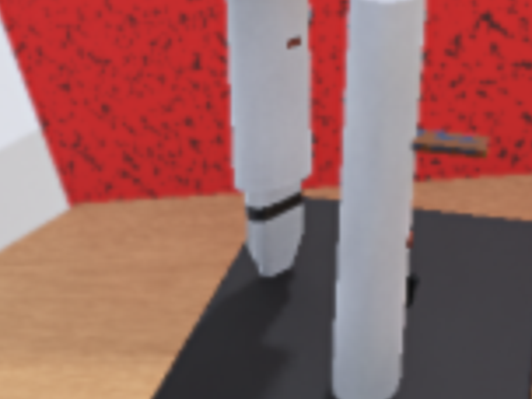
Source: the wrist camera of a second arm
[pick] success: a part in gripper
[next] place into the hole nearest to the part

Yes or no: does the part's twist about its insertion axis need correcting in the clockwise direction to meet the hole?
No

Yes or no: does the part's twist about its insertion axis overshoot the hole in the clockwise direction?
Yes

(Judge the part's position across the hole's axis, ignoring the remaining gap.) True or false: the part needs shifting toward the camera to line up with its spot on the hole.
True

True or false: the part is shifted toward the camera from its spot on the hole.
False

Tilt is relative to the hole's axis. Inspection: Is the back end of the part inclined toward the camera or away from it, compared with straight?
The back end is inclined 3° away from the camera.

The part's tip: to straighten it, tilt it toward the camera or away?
Away, by 3°.

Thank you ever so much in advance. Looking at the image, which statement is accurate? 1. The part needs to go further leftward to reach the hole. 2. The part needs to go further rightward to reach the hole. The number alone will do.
2

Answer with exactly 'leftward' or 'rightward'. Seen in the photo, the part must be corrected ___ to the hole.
rightward

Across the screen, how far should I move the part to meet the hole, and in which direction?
14 mm to the right

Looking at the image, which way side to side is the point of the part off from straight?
Right

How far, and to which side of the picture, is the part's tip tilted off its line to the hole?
3° to the right
